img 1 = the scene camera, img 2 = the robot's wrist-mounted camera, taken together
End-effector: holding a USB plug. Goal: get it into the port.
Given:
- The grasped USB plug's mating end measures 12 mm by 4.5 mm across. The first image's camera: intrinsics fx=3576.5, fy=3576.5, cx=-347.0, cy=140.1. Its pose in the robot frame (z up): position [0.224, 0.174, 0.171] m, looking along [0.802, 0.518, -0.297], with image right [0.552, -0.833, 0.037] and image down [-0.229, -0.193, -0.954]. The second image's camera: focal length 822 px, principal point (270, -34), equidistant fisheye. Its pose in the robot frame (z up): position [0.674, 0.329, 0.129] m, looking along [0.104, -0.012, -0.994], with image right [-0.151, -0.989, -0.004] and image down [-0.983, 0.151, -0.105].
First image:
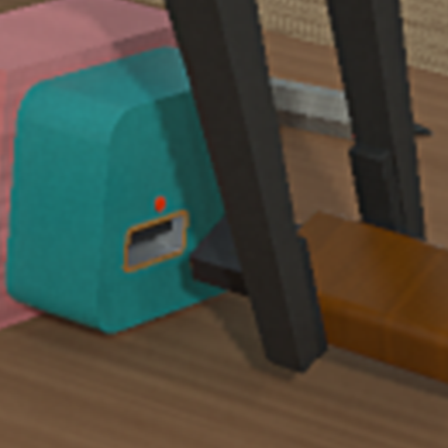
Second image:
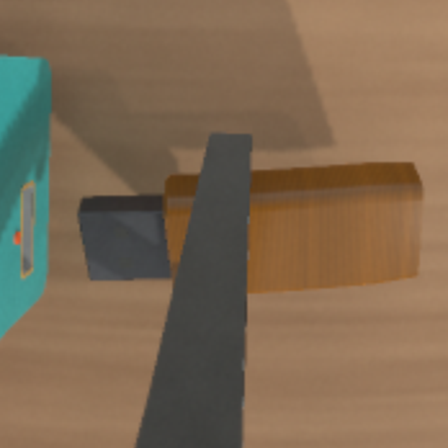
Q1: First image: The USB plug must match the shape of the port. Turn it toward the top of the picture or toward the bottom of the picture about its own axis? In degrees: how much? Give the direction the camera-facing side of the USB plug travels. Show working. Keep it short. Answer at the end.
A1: Across its tip, its midline runs from (189, 267) to (235, 215)
Matched to the port, that would run from (189, 251) to (234, 231)
So it's rolled about 24° toward the bottom of the picture
Answer: 24° up
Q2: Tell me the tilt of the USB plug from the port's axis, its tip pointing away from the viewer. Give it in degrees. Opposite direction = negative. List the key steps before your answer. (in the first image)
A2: If it were straight, the USB plug would be seen about 58° from end-on
It's seen about 64° from end-on
Its rear end leans 64 - 58 = 6° away from the viewer, so its tip points toward the viewer
Answer: -6
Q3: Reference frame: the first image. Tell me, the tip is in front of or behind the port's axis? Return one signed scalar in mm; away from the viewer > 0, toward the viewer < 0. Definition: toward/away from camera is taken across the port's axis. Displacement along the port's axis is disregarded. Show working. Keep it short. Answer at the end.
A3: The first image: tip at (212, 241), port at (155, 241)
The second image: tip at (85, 239), port at (27, 229)
Let g be the gap along the axis, d the offset away from the first image's camera, and s the offset downward in the first image
s ≈ -2.3 mm
In the first image it looks 7.3 mm out along the axis: 0.84 g + 0.55 d = 7.3
In the second image it looks 0.5 mm across the axis (down is positive): -0.99 d + 0.15 s = 0.5
Solving: g = 9.2 mm, d = -0.9 mm
Answer: -0.9
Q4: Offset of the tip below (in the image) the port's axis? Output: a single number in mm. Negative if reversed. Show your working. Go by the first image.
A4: Tip at (212, 241), port at (155, 241)
Gap along the axis ≈ 9.3 mm
Pushed straight in, it lands at (157, 224)
Its miss has a component of 16.6 px toward the top of the picture
Scale that way ≈ 7.29 px/mm
Offset = 16.6 / 7.29 = 2.3 mm
Answer: -2.3
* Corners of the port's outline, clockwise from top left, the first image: (128, 232), (184, 213), (181, 249), (126, 268)
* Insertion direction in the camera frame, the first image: [-0.71, -0.23, 0.66]
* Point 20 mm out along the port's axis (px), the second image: (162, 241)
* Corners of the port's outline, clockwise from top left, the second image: (22, 190), (32, 184), (32, 267), (22, 275)
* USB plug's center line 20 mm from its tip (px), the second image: (227, 234)
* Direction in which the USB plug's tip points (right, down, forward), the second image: [-1.00, 0.05, -0.05]
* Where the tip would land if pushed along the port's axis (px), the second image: (22, 233)
